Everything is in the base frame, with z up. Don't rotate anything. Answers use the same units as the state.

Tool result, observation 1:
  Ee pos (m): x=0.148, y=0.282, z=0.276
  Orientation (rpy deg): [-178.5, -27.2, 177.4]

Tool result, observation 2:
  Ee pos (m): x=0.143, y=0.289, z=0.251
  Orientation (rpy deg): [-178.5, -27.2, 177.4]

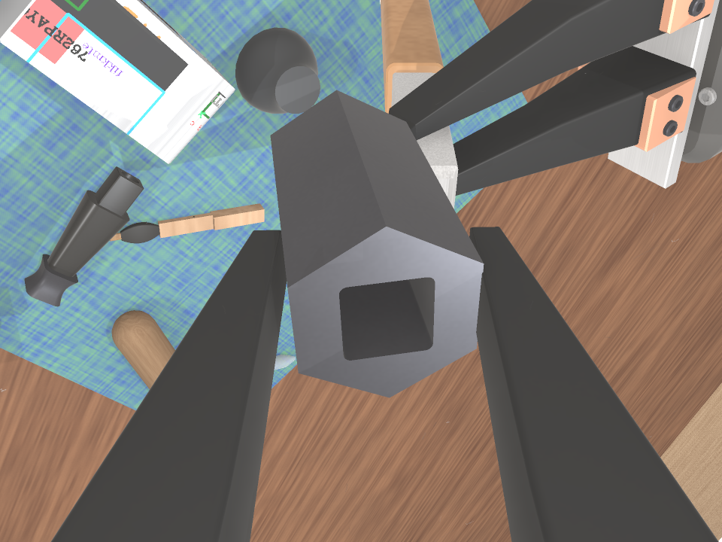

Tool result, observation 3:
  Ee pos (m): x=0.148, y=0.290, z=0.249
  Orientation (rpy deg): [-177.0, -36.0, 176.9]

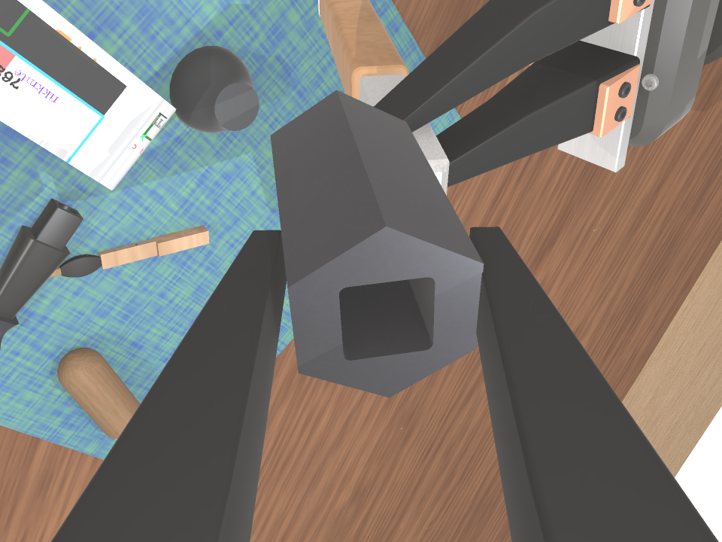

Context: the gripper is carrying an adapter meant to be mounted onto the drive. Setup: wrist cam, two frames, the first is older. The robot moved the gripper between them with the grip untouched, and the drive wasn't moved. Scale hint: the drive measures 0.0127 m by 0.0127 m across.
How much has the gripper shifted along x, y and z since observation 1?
x=0.000, y=0.008, z=-0.027
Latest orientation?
[-177.0, -36.0, 176.9]
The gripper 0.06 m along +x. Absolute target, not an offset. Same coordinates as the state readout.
x=0.208, y=0.290, z=0.249
